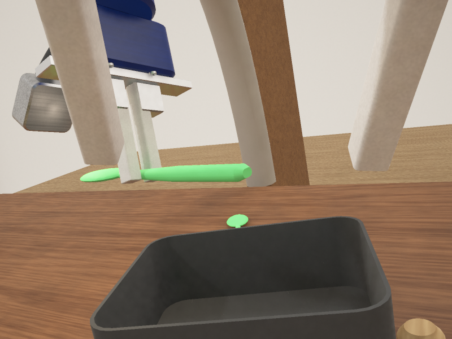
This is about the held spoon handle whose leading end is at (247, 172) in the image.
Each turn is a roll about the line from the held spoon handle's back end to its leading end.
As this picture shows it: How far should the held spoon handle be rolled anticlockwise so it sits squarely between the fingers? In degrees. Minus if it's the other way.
-14.8

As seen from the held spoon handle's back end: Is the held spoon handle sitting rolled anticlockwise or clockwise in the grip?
clockwise

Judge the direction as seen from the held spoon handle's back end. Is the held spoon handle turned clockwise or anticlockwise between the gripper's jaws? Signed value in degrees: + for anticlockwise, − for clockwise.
-14.8

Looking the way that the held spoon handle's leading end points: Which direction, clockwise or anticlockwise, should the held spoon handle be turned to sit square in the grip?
anticlockwise
